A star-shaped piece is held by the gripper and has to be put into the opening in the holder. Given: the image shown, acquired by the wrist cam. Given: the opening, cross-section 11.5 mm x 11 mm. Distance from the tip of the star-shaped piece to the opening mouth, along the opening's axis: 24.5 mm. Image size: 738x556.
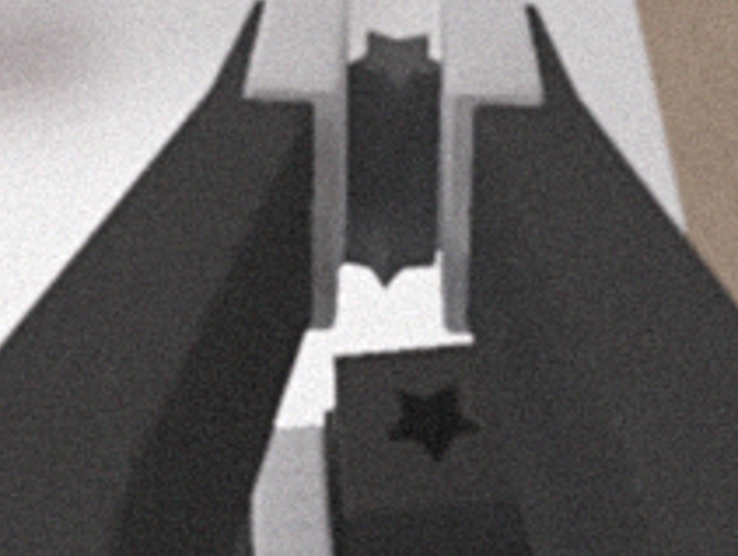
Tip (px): x=385, y=257
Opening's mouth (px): x=432, y=418
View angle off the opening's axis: 40°
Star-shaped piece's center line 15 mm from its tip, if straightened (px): x=383, y=148
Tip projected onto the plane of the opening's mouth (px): x=388, y=416
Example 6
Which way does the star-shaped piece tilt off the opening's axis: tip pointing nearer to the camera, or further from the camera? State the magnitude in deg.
0°
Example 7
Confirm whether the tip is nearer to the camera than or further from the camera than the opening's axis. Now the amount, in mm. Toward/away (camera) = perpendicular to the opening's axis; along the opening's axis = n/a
0 mm
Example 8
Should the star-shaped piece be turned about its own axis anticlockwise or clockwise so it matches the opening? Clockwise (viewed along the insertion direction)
Anticlockwise
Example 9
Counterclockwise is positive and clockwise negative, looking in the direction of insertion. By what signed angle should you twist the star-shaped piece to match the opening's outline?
+7°
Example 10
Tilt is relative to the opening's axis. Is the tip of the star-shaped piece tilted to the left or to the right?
The tip is tilted to the left.
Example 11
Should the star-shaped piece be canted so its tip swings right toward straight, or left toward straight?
Right
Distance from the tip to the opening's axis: 5 mm
